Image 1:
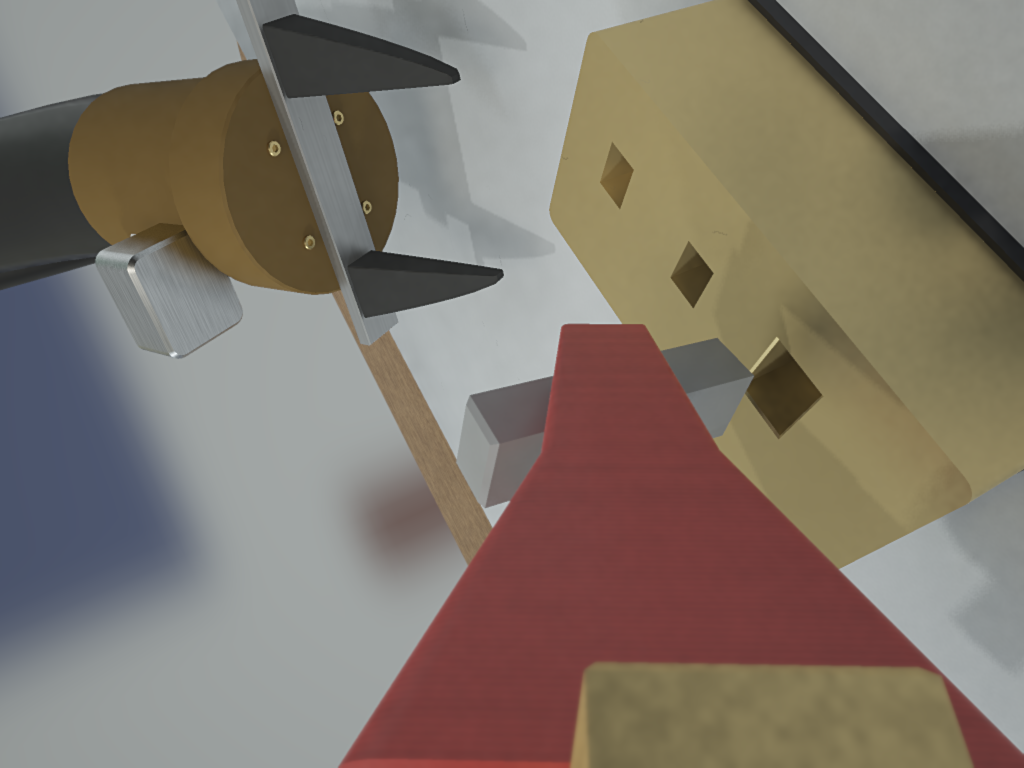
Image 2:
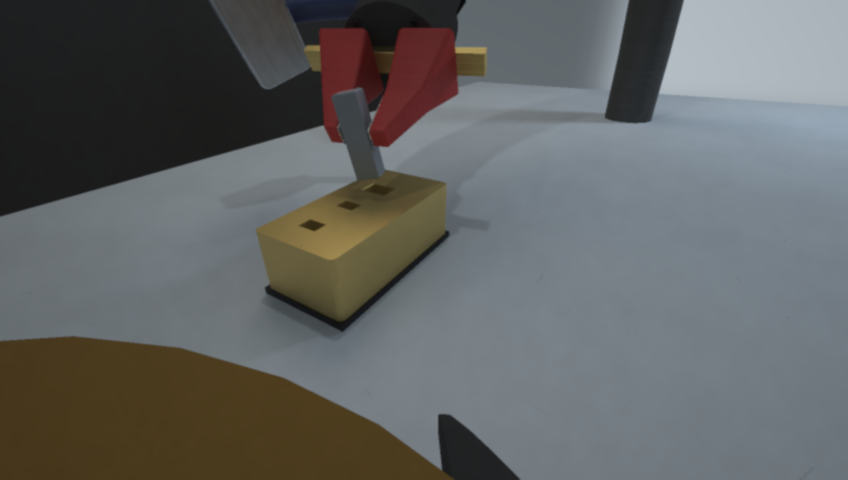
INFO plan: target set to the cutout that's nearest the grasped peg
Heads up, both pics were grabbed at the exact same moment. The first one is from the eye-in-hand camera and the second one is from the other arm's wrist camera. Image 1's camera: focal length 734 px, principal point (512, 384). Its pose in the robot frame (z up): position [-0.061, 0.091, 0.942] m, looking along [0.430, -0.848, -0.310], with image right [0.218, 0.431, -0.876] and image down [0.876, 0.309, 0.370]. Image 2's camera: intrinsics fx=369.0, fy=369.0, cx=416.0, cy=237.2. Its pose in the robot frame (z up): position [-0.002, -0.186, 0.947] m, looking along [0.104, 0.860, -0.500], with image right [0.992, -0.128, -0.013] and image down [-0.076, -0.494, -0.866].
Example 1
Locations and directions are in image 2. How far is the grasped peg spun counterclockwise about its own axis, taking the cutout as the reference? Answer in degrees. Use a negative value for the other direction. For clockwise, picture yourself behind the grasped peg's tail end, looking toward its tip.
15

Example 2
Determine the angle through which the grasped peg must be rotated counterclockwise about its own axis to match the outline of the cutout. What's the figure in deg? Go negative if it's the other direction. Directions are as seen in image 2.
-15

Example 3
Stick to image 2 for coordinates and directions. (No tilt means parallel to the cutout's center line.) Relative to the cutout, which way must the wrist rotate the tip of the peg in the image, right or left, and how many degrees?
Left, 11 degrees

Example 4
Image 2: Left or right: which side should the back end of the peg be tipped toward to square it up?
Right

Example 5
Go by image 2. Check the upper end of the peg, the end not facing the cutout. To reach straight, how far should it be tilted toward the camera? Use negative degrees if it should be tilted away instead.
3°

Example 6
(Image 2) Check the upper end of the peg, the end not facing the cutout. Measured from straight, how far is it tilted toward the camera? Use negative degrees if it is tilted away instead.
-3°

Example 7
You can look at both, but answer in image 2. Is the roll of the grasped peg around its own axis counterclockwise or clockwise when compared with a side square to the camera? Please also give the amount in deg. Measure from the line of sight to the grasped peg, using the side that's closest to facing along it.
29° clockwise

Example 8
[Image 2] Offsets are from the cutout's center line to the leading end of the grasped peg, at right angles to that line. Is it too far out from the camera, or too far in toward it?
Too far in toward the camera, 2.7 mm.
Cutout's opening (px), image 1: (777, 390)
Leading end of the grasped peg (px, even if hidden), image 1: (723, 386)
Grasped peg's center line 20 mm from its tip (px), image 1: (621, 413)
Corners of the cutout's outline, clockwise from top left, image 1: (777, 340), (820, 395), (778, 436), (740, 385)
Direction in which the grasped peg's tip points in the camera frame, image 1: [0.88, -0.20, 0.43]
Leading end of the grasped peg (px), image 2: (371, 176)
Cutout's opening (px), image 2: (378, 189)
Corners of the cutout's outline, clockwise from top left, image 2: (362, 189), (374, 183), (395, 188), (383, 195)
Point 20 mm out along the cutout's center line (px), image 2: (376, 154)
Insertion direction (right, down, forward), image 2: [0.01, 0.87, 0.50]
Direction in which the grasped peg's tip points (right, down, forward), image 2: [0.21, 0.86, 0.47]
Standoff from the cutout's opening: 8.5 mm
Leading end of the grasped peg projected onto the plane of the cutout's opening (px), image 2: (372, 191)
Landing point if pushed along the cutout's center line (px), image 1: (764, 367)

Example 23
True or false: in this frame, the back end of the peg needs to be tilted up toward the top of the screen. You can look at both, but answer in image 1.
False

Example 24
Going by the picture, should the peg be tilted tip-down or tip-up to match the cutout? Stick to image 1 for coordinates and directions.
tip-up

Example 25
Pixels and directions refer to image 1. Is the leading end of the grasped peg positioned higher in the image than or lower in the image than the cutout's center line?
Higher

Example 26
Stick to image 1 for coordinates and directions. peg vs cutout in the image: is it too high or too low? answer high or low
high
